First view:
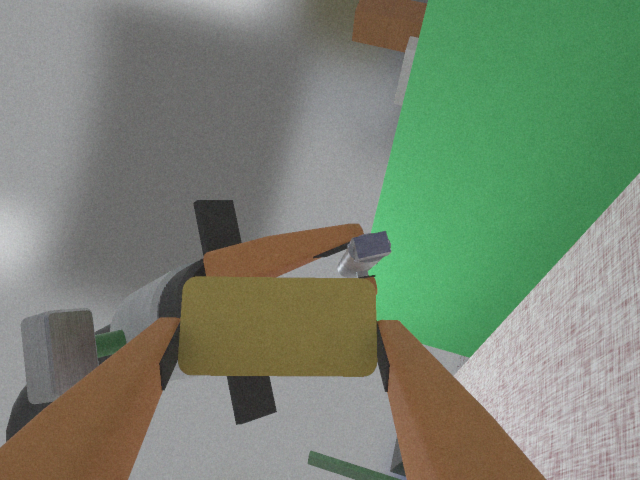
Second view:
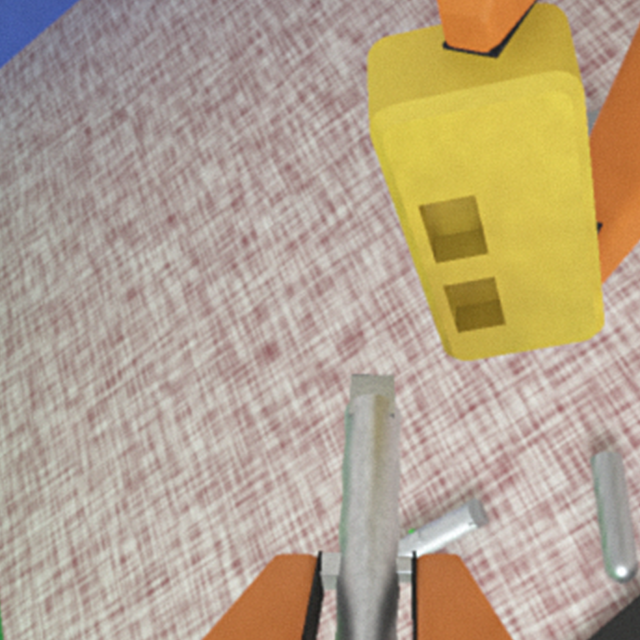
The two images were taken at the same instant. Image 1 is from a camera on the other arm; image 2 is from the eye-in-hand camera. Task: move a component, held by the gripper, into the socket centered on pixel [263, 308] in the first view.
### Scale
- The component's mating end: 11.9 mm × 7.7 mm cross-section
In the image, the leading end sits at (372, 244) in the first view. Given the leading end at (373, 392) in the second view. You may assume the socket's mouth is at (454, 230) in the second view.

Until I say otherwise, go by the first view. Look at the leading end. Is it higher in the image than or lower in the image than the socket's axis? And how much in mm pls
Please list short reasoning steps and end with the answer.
Leading end at (372, 244), socket at (263, 308)
Gap along the axis ≈ 0.9 mm
Pushed straight in, it lands at (372, 244)
Its miss has a component of 65.1 px up in the image
Scale that way ≈ 3.0 px/mm
Offset = 65.1 / 3.0 = 21.7 mm
Answer: Higher, 21.7 mm
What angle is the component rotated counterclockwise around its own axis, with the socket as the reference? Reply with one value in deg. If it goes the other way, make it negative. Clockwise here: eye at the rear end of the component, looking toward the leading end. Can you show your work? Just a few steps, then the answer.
Across its leading end, its midline runs from (369, 234) to (374, 255)
Matched to the socket, that would run from (372, 234) to (372, 255)
So it's rolled about 13° clockwise
Answer: -13
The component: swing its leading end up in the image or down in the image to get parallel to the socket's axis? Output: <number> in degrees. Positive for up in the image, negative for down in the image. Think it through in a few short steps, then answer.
Leading end at (372, 244)
50 mm back along its center line: (354, 265)
If it were straight, that would be at (356, 270)
The difference has a component of 5.2 px up in the image
At about 2.27 px/mm, that's 5.2 / 2.27 = 2.3 mm
Its rear end leans asin(2.3 / 50) = 3° that way, so its leading end points down in the image
Answer: 3
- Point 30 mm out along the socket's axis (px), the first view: (269, 316)
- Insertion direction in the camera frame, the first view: [0.02, -0.22, -0.97]
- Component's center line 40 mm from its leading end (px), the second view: (367, 601)
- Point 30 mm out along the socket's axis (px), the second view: (471, 400)
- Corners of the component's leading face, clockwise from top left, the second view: (352, 374), (393, 374), (394, 409), (355, 409)
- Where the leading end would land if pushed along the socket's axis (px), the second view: (373, 388)
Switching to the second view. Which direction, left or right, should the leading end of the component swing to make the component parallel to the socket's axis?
Left
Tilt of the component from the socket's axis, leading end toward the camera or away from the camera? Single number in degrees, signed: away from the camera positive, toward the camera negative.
0
